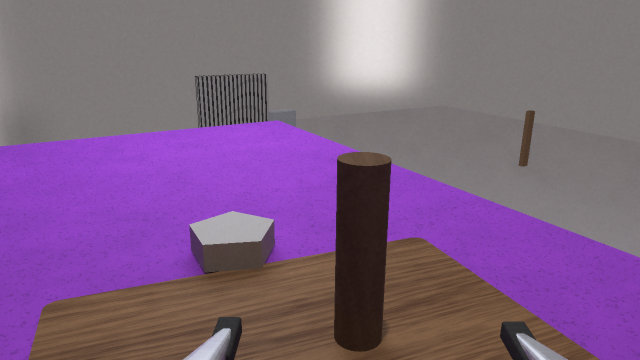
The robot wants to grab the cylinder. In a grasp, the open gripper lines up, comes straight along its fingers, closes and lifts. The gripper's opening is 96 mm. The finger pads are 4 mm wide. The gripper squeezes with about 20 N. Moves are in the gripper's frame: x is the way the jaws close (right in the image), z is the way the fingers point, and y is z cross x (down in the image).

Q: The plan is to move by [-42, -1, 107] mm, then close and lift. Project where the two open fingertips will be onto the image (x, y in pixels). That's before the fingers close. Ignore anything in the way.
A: [201, 215] and [364, 217]

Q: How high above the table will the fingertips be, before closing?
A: 85 mm

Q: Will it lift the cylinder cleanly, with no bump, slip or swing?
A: No

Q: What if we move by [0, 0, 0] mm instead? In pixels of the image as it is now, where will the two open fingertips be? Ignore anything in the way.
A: [241, 323] and [500, 328]

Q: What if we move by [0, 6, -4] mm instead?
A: [241, 345] and [501, 350]

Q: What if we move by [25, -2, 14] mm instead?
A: [309, 302] and [551, 305]

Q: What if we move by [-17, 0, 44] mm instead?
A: [223, 267] and [430, 270]
